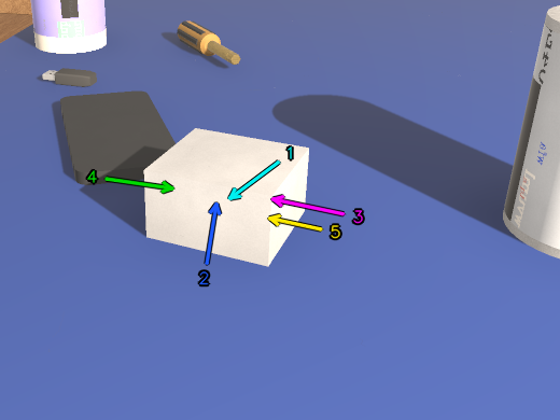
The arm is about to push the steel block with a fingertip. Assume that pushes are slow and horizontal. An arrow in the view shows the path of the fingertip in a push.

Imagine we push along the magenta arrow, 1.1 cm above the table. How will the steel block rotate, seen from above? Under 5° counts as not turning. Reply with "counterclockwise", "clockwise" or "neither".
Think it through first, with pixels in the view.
The push goes from [343, 213] to [273, 199].
In the view, it goes mostly left.
The center of mass is at [229, 191]. Projected to the push's height, it's at [228, 206].
The push's line passes above the center of mass.
Pushing left, above the center of mass, turns it counterclockwise.
Answer: counterclockwise
